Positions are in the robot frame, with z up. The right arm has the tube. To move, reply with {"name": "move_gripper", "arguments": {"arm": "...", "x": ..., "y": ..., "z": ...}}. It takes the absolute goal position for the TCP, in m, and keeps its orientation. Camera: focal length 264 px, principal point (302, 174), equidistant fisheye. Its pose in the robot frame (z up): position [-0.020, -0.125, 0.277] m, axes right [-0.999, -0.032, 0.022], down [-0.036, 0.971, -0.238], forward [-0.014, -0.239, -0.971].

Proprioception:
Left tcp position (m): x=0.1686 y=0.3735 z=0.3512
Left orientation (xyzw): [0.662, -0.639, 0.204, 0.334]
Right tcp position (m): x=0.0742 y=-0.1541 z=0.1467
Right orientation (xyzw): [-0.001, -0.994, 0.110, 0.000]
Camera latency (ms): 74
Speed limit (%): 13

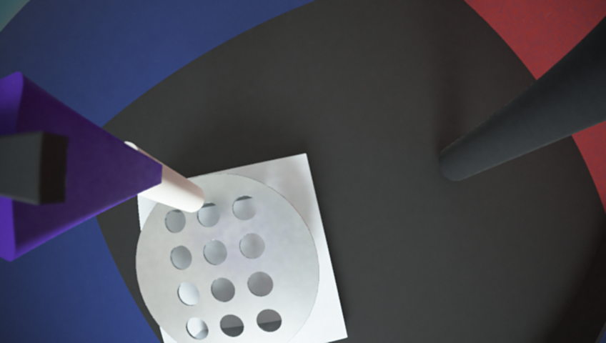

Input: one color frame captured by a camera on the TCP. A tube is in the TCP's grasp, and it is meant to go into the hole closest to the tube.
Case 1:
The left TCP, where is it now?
x=0.1686 y=0.3735 z=0.3512

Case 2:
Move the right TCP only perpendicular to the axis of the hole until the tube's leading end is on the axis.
{"name": "move_gripper", "arguments": {"arm": "right", "x": 0.0689, "y": -0.1428, "z": 0.1467}}

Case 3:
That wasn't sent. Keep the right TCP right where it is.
{"name": "move_gripper", "arguments": {"arm": "right", "x": 0.0742, "y": -0.1541, "z": 0.1467}}
